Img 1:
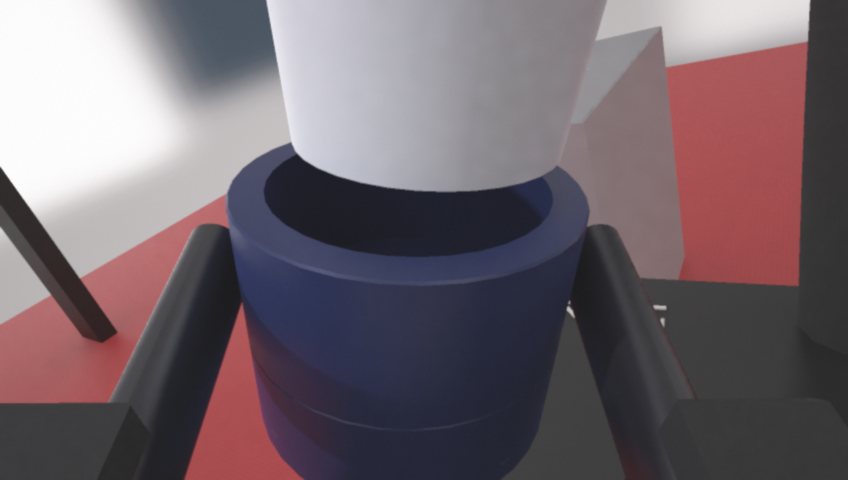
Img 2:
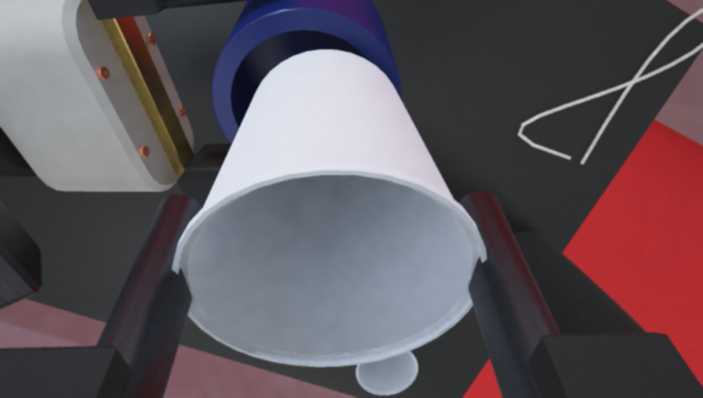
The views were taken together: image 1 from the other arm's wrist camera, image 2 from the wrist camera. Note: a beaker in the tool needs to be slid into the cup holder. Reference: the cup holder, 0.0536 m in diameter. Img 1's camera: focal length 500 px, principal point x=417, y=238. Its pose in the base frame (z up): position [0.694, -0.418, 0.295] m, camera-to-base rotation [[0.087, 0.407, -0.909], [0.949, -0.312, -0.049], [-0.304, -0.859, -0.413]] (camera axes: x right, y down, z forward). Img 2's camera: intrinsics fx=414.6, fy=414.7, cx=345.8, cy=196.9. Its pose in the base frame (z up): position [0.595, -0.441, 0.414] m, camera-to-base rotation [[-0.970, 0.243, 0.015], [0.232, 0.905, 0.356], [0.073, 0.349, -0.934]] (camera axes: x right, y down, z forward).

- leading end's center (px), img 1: x=427, y=137
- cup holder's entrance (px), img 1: x=409, y=181
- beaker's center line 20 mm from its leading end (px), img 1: x=433, y=26
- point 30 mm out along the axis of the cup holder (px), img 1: x=415, y=9
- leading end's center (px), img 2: x=327, y=123
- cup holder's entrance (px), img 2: x=308, y=107
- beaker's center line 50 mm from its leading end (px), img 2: x=330, y=225
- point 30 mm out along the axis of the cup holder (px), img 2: x=304, y=156
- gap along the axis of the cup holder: 6.7 mm
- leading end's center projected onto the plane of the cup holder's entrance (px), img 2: x=327, y=113
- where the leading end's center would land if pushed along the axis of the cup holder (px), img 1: x=425, y=169
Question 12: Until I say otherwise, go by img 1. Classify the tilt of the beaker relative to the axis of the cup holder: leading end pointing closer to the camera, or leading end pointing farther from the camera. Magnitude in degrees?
closer, 1°
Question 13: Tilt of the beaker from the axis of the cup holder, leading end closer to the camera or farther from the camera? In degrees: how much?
closer, 1°
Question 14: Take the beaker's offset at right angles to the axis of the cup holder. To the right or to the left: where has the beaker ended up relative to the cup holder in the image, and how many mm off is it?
To the right, 3.1 mm
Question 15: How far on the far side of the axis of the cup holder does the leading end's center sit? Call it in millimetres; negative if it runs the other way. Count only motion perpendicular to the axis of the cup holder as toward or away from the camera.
6.3
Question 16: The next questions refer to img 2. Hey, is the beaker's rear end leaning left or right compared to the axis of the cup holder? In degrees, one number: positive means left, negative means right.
-1
